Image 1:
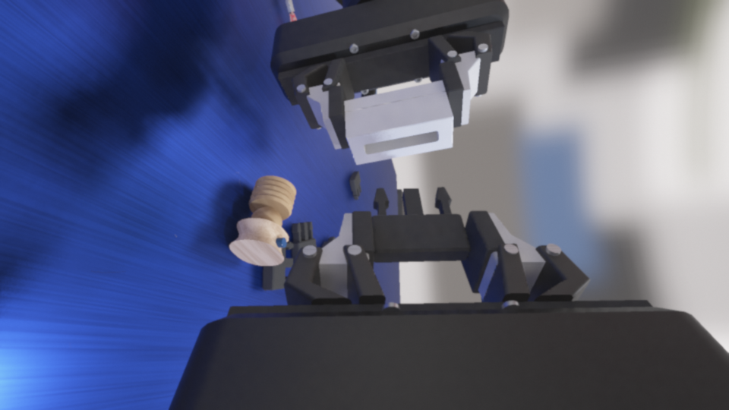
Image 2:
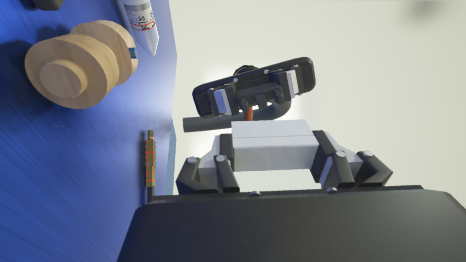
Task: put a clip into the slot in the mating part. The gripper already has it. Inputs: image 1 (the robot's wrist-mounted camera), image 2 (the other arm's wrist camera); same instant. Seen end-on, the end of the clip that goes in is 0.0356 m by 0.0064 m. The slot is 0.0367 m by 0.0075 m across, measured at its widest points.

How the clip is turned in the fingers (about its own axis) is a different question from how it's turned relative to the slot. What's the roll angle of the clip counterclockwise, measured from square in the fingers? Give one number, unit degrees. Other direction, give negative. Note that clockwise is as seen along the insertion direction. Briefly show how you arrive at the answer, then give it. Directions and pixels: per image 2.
Across its leading end, its midline runs from (242, 109) to (283, 100)
Square in the fingers, that would run from (243, 110) to (283, 99)
So it's rolled about 2° counterclockwise
Final answer: 2

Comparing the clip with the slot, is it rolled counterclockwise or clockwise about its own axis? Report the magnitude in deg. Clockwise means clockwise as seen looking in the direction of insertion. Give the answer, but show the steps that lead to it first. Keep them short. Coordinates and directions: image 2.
Across its leading end, its midline runs from (242, 109) to (283, 100)
Matched to the slot, that would run from (242, 105) to (283, 104)
So it's rolled about 12° clockwise
Final answer: Clockwise, 12°

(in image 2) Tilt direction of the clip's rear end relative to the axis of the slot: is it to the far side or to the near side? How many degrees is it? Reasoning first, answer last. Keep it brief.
Leading end at (263, 105)
30 mm back along its center line: (257, 92)
If it were straight, that would be at (257, 88)
The difference has a component of 4.2 px to the far side
At about 1.0 px/mm, that's 4.2 / 1.0 = 4.2 mm
Its rear end leans asin(4.2 / 30) = 8° that way, so its leading end points to the near side
Final answer: Far side, 8°

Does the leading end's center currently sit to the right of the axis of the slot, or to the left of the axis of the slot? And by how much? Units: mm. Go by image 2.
Right, 3.0 mm

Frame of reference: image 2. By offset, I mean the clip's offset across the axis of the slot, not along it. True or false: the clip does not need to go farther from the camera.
False

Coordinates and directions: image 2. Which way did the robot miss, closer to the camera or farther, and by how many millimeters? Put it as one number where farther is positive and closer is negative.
-7.7 mm

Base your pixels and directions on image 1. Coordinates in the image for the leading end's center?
(410, 192)

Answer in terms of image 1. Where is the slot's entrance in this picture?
(401, 143)

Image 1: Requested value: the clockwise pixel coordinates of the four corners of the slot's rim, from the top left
(362, 145), (438, 130), (438, 141), (366, 154)

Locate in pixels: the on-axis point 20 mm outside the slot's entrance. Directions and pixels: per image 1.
(406, 175)

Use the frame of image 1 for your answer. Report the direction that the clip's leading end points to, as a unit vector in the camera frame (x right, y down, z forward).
[-0.03, -0.75, 0.66]

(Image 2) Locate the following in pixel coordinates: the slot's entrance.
(266, 132)

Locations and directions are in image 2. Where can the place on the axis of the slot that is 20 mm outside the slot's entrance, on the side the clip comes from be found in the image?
(262, 116)

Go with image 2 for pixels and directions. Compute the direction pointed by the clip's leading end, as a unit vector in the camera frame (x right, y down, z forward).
[0.04, 0.48, -0.88]

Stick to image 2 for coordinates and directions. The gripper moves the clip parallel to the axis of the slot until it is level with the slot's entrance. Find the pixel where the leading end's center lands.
(268, 122)

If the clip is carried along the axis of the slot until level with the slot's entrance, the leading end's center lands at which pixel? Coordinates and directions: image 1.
(403, 153)

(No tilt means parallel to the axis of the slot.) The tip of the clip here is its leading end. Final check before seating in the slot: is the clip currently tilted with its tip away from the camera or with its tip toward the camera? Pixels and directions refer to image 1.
It is tilted with its tip 9° away from the camera.

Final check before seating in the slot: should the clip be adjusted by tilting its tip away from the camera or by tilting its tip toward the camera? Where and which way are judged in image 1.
It should be adjusted by tilting its tip 9° toward the camera.

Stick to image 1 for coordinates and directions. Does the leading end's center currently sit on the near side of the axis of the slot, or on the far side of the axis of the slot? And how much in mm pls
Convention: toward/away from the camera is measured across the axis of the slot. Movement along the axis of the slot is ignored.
Far side, 8.3 mm

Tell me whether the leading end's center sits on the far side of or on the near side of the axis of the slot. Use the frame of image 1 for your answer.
Far side
